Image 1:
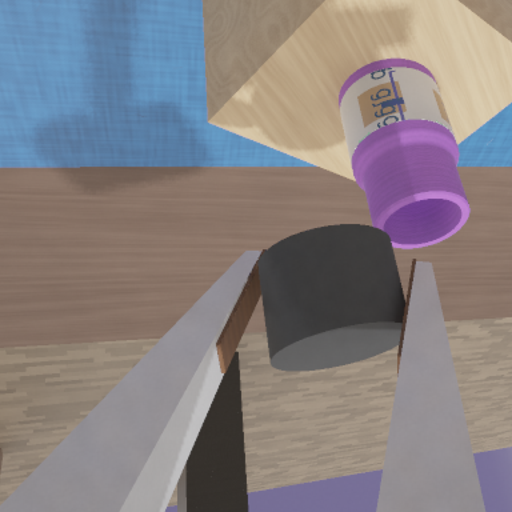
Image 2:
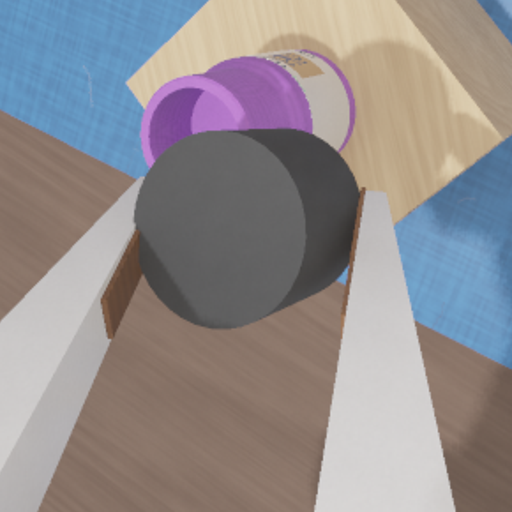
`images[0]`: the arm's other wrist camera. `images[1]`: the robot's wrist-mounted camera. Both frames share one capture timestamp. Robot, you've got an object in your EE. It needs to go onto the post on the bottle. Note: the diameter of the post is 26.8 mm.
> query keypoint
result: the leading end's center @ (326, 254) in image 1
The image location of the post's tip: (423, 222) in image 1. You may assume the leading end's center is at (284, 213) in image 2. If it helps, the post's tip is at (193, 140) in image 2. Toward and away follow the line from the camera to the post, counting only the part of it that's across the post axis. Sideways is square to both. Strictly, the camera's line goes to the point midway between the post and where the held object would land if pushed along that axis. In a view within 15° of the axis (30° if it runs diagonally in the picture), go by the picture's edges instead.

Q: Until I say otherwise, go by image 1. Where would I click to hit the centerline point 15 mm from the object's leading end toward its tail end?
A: (336, 312)
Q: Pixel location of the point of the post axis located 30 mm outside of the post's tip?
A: (450, 323)
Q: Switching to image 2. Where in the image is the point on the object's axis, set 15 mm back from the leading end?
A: (243, 222)
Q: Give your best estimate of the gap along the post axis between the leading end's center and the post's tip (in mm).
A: 9 mm
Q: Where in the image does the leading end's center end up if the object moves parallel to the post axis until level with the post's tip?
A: (306, 201)
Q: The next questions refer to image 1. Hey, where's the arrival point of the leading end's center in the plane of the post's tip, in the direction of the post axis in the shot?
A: (321, 223)
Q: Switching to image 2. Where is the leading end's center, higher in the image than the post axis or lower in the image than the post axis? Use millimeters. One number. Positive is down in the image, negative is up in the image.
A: 20
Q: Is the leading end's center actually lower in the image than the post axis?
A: Yes
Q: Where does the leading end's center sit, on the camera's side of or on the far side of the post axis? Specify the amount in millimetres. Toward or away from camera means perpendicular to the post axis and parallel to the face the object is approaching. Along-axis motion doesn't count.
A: Camera's side, 19 mm
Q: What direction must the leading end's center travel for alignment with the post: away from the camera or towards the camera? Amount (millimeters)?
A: Away, 19 mm
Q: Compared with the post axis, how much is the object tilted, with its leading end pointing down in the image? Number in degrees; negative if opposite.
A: 7.4
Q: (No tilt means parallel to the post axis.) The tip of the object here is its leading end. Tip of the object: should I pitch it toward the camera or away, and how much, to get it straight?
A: Toward, 3.1°
